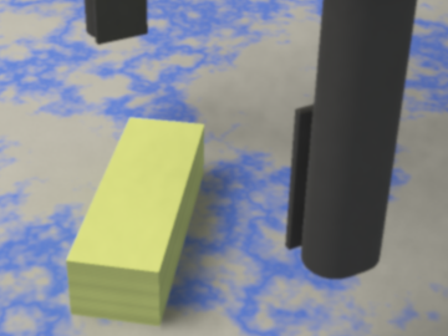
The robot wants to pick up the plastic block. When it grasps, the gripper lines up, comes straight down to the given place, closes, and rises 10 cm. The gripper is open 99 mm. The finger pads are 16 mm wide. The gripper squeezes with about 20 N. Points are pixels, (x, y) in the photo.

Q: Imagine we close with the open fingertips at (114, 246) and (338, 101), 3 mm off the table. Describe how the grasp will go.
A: A finger hits the plastic block on the way in.
